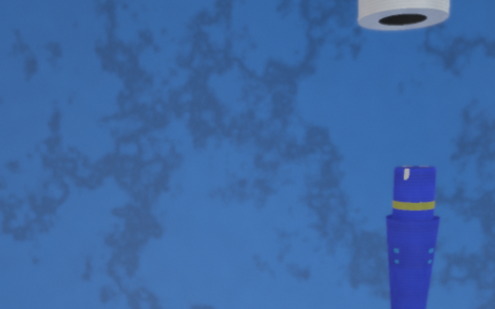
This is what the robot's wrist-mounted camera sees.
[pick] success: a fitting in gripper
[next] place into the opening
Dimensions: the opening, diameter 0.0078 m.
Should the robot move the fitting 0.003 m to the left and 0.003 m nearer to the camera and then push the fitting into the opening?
No. Tilt the fitting's rear end 5° nearer to the camera, pivoting on its tip. Then make that move, and slide it straight in.

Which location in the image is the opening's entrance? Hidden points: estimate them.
[402, 19]

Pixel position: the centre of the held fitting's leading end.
[415, 167]

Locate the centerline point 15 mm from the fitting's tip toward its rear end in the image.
[411, 248]

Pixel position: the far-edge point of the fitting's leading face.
[415, 165]

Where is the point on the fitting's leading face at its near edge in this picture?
[415, 169]

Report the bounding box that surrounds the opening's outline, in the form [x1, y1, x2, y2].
[379, 13, 426, 25]

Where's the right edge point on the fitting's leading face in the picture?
[436, 167]

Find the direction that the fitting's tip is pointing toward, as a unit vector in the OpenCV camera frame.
[-0.03, -0.97, -0.25]

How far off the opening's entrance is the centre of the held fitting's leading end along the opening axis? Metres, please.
0.025 m

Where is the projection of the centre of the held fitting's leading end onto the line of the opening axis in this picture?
[397, 167]

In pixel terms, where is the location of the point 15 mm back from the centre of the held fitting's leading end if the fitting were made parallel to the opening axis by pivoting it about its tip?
[412, 249]

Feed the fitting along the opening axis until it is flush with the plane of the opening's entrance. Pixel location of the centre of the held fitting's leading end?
[420, 22]
